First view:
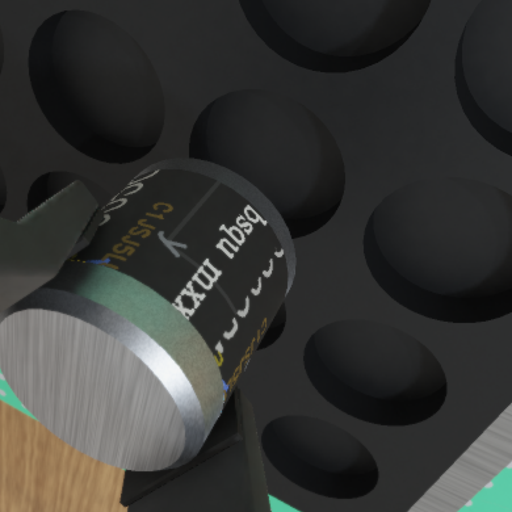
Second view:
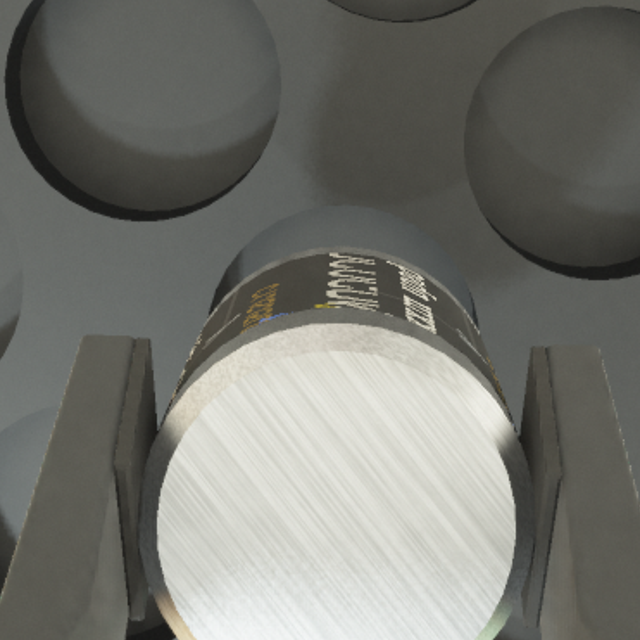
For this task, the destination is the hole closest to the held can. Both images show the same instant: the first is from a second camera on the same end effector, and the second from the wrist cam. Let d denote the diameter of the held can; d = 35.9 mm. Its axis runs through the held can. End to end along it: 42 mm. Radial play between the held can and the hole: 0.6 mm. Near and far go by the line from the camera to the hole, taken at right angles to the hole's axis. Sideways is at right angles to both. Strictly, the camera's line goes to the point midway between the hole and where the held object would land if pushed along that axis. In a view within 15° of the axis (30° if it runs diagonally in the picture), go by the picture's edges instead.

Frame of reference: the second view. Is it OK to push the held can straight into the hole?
Yes. It's lined up and straight, so slide it straight in.
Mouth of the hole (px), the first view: (263, 169)
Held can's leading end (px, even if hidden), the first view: (210, 238)
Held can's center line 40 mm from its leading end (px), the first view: (93, 387)
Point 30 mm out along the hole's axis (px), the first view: (205, 243)
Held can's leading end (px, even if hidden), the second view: (339, 396)
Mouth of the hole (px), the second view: (342, 341)
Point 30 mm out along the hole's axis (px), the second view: (341, 405)
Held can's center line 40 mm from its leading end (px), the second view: (336, 521)
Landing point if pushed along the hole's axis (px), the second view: (341, 338)
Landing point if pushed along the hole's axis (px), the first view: (262, 170)
